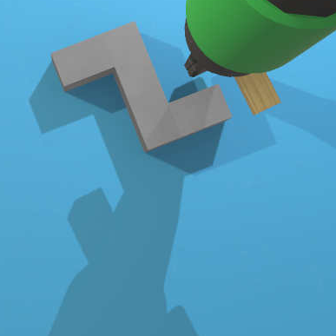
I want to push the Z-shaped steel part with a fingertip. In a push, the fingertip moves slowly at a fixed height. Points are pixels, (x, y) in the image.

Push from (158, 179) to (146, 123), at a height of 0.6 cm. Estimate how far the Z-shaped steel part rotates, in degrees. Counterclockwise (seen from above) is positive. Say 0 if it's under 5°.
0
